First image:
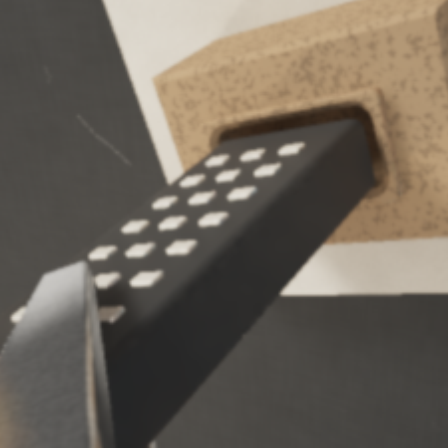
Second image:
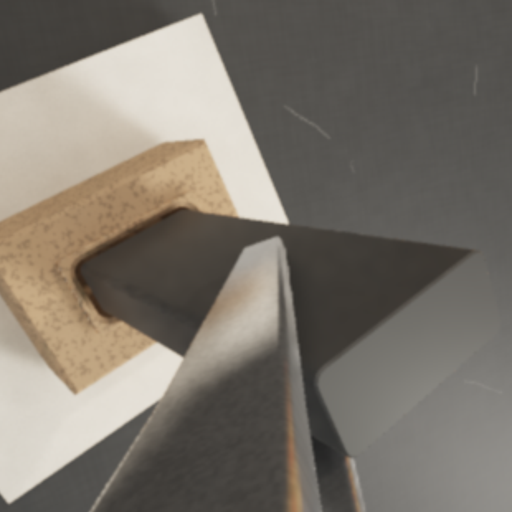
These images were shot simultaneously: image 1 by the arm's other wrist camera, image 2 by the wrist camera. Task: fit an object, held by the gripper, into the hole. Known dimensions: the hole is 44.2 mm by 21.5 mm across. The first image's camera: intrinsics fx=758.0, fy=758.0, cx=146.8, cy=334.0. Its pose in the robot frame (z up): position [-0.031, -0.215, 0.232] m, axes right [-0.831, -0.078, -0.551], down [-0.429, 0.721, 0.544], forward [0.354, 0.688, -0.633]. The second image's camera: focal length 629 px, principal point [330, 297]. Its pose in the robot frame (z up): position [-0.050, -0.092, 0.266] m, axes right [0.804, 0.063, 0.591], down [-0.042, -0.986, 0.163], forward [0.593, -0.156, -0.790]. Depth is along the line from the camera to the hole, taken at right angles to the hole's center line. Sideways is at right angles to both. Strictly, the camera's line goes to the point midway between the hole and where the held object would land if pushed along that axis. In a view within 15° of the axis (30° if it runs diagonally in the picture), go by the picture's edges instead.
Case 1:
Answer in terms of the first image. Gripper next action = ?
It's lined up and straight, so slide it straight in.
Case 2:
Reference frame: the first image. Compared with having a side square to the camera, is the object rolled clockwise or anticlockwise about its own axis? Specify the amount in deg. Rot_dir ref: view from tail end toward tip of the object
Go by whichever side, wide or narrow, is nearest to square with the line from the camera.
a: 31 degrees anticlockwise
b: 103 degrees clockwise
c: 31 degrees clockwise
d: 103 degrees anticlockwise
c
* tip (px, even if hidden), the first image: [294, 164]
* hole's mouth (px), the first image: [293, 160]
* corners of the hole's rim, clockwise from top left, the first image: [210, 133], [366, 105], [385, 190], [234, 206]
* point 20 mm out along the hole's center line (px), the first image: [258, 194]
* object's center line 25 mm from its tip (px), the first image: [249, 206]
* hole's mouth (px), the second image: [148, 261]
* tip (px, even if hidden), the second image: [147, 259]
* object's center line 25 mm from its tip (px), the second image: [177, 269]
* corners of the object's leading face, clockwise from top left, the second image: [78, 267], [186, 208], [208, 252], [106, 313]
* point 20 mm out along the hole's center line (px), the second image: [172, 269]
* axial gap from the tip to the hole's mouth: 0.2 mm
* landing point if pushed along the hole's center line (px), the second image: [147, 259]
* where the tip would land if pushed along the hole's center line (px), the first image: [294, 163]
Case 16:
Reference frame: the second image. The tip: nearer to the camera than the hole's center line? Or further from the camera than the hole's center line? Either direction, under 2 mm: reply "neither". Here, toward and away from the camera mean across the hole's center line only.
neither
